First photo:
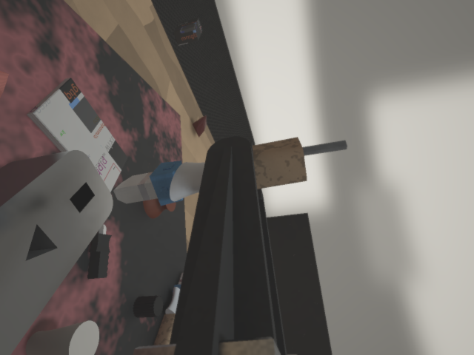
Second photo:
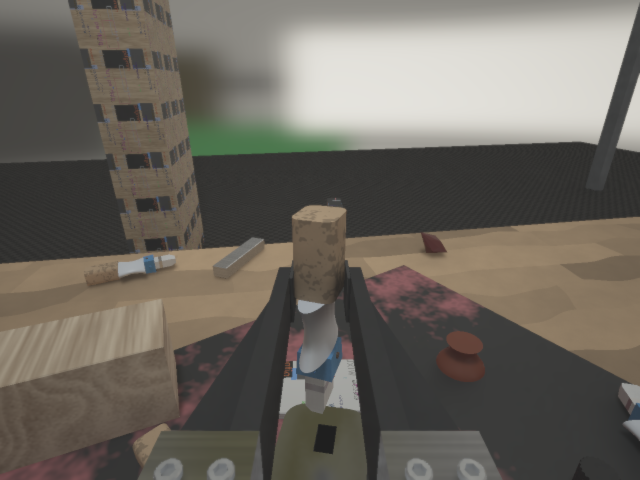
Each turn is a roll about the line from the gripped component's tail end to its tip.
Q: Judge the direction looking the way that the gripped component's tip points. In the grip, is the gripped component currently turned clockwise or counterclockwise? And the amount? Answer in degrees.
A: Clockwise, 19°
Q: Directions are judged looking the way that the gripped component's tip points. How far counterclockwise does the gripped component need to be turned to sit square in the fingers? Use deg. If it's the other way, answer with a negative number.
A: 19
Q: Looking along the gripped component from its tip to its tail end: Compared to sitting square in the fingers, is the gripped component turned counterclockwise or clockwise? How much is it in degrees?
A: Counterclockwise, 19°
